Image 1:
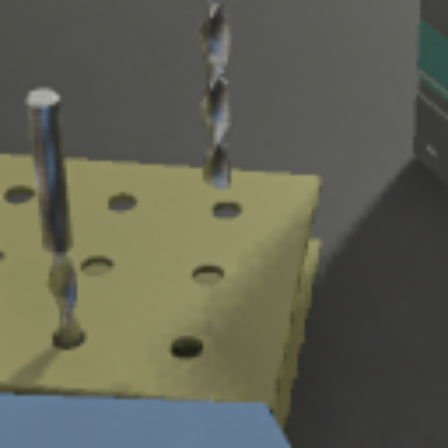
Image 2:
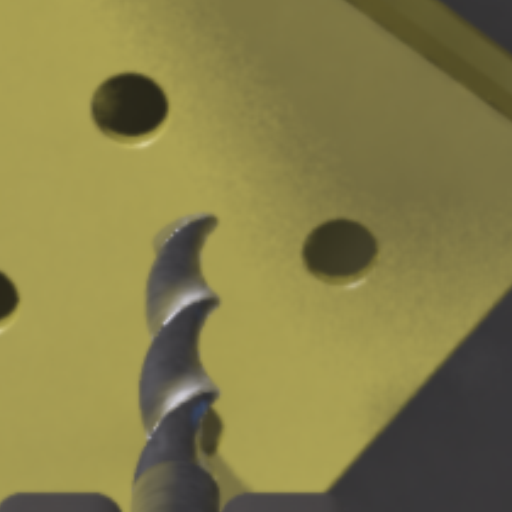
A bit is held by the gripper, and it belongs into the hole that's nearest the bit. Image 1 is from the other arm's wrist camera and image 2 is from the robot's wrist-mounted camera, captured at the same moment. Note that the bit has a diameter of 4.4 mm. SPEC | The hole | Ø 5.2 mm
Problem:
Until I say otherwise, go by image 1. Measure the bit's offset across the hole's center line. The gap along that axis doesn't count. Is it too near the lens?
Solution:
Yes
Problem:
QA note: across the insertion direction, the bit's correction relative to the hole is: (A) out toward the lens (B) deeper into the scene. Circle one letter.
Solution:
B
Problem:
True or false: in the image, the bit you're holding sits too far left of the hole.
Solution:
False
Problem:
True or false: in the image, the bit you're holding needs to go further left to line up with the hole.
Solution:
True
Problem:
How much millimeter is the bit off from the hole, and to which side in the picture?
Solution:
2 mm to the right
